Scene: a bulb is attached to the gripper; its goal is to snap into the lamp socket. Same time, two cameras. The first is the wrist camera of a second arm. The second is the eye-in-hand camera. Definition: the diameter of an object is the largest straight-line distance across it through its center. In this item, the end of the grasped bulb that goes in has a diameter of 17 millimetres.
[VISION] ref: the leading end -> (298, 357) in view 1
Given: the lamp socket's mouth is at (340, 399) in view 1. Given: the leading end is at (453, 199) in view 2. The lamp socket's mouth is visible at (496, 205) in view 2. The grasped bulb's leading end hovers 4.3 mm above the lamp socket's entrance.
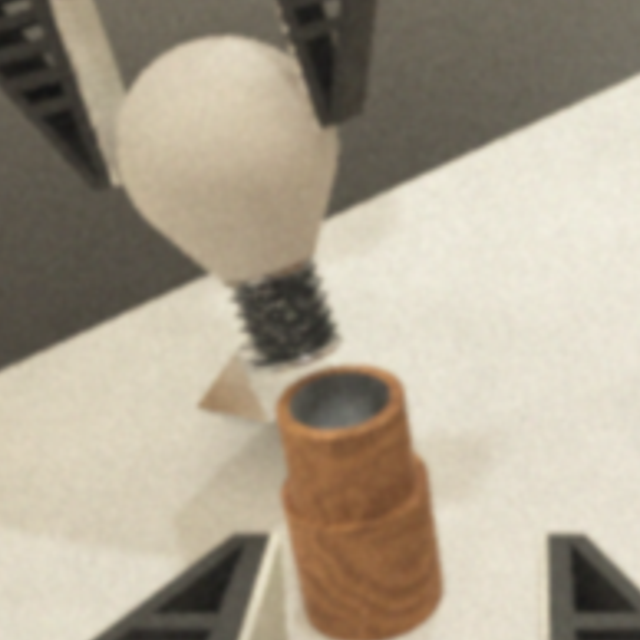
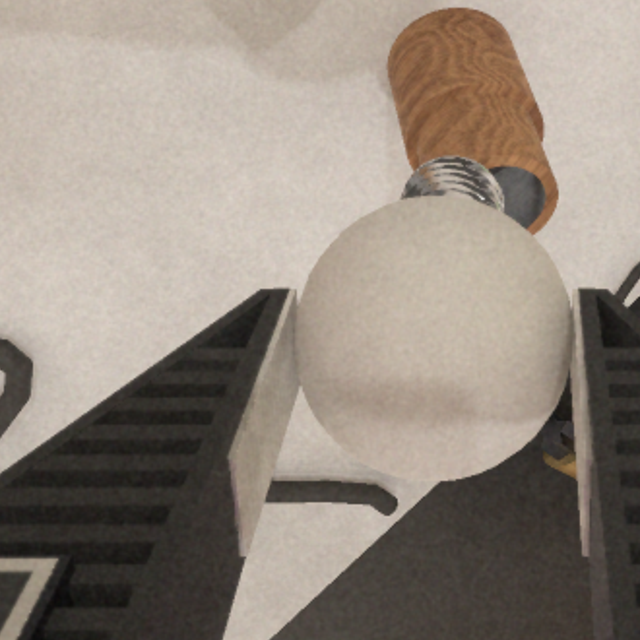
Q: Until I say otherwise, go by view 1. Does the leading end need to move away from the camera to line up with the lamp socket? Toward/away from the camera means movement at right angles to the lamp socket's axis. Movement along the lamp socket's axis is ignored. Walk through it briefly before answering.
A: View 1: leading end at (298, 357), lamp socket at (340, 399)
View 2: leading end at (453, 199), lamp socket at (496, 205)
Let g be the gap along the axis, d the offset away from view 1's camera, and s the offset to the right in view 1
s ≈ -5.7 mm
In view 1 it looks 8.6 mm out along the axis: 0.84 g + 0.55 d + 0.01 s = 8.6
In view 2 it looks -3.1 mm out along the axis: 0.7 g - 0.71 d - 0.07 s = -3.1
Solving: g = 4.3 mm, d = 9.2 mm
Final answer: No
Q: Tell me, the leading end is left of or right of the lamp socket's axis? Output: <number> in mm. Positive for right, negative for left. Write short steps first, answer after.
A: Leading end at (298, 357), lamp socket at (340, 399)
Gap along the axis ≈ 4.3 mm
Pushed straight in, it lands at (302, 378)
Its miss has a component of 33.1 px left
Scale that way ≈ 5.83 px/mm
Offset = 33.1 / 5.83 = 5.7 mm
Final answer: -5.7
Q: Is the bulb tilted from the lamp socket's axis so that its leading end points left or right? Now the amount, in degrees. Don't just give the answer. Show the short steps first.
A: Leading end at (298, 357)
50 mm back along its center line: (207, 80)
If it were straight, that would be at (248, 91)
The difference has a component of 41.4 px left
At about 6.25 px/mm, that's 41.4 / 6.25 = 6.6 mm
Its rear end leans asin(6.6 / 50) = 8° that way, so its leading end points right
Final answer: Right, 8 degrees
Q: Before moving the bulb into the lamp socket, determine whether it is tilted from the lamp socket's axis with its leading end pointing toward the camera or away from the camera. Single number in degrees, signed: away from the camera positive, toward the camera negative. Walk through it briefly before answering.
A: If it were straight, the bulb would be seen about 59° from end-on
It's seen about 78° from end-on
Its rear end leans 78 - 59 = 19° away from the camera, so its leading end points toward the camera
Final answer: -19
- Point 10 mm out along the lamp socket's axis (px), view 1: (331, 350)
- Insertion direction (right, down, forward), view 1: [0.08, 0.87, 0.49]
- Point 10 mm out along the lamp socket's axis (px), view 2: (509, 245)
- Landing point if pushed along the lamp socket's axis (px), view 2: (448, 182)
